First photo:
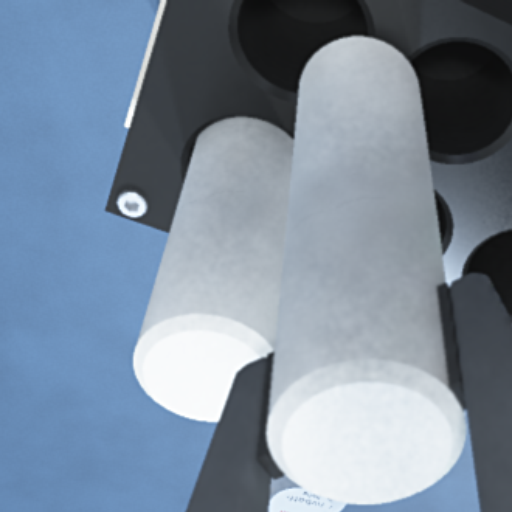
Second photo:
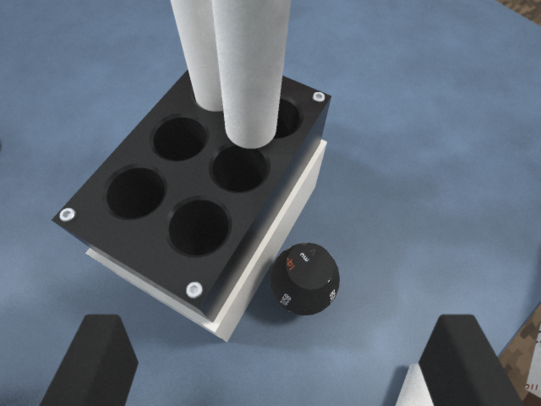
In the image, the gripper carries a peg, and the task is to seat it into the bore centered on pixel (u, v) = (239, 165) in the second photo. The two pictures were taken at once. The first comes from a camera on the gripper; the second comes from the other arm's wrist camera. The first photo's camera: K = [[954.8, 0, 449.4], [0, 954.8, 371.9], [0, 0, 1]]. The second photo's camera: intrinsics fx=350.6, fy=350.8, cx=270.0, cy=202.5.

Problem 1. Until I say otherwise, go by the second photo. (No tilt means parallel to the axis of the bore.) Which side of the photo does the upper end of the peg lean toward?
The right.
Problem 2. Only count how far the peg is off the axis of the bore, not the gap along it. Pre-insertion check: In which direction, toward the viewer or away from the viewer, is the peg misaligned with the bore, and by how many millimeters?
Away from the viewer, 20.5 mm
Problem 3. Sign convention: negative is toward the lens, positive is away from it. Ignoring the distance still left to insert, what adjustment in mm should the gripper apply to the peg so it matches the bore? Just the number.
-20.5
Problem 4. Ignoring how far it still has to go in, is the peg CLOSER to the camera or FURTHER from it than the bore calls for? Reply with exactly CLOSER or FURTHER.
FURTHER
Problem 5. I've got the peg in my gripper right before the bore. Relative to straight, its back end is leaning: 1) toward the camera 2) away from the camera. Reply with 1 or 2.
1
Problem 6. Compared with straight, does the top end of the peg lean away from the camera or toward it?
toward
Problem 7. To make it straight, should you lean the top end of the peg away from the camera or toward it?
away
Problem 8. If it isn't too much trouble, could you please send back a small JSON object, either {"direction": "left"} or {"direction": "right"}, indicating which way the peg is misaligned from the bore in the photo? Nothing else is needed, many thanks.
{"direction": "right"}
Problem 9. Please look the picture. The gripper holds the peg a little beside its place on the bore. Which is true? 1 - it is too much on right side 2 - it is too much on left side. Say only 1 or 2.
1
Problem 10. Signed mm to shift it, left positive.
7.3 mm
